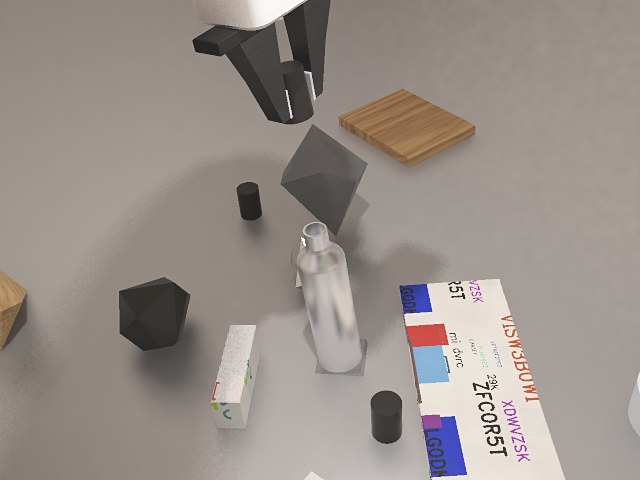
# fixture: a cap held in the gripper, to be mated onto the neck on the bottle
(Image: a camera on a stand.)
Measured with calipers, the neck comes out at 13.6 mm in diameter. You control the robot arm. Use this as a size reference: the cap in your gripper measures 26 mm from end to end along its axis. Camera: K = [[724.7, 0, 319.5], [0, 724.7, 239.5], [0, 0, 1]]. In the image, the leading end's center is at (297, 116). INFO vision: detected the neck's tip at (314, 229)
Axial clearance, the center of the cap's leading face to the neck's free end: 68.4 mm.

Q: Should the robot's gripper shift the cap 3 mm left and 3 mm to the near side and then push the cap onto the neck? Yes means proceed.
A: No. Swing the cap's back end 3° right and 6° to the near side, pivoting on its leading end. Then make that move, and push it straight on.
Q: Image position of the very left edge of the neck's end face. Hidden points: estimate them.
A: (302, 231)
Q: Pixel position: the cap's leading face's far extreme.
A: (295, 110)
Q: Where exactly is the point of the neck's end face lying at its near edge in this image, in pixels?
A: (316, 236)
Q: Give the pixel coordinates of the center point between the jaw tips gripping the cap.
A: (296, 107)
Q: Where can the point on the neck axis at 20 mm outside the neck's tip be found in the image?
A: (308, 199)
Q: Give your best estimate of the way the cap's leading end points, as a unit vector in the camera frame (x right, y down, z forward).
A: [0.22, 0.82, 0.53]
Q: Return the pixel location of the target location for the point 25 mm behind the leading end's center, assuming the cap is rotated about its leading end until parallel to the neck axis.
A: (287, 70)
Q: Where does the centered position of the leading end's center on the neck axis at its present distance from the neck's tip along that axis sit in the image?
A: (292, 120)
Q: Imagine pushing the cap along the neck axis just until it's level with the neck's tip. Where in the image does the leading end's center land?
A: (318, 225)
